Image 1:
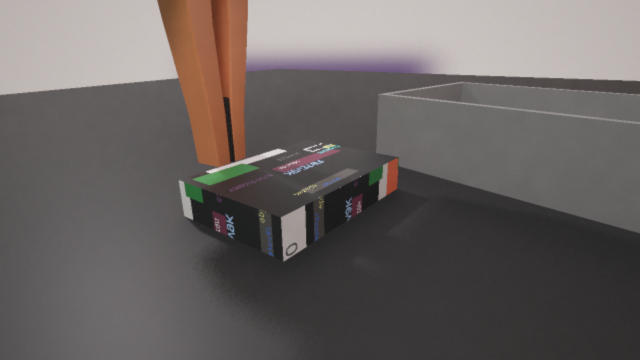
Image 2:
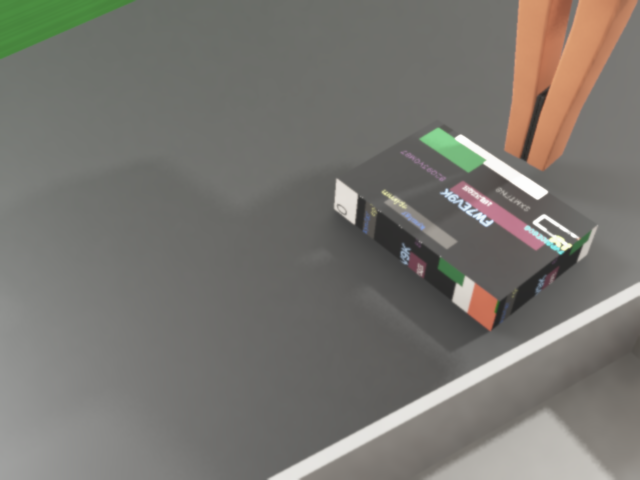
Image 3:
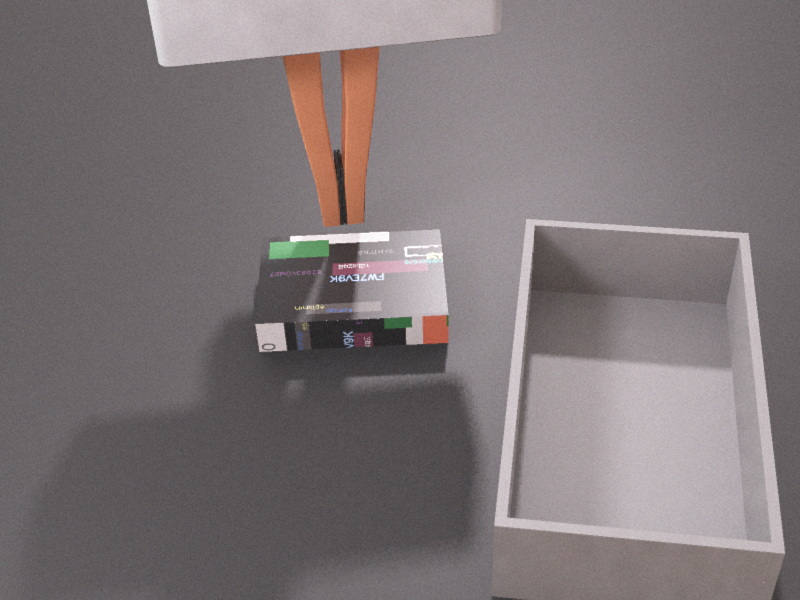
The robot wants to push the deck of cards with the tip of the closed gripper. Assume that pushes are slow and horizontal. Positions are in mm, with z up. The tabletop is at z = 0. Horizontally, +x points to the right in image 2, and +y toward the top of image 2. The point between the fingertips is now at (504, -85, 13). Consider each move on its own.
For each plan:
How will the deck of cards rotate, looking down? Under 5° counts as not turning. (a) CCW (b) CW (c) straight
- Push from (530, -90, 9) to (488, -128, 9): b
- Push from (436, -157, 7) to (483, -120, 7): a
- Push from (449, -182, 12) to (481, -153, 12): a
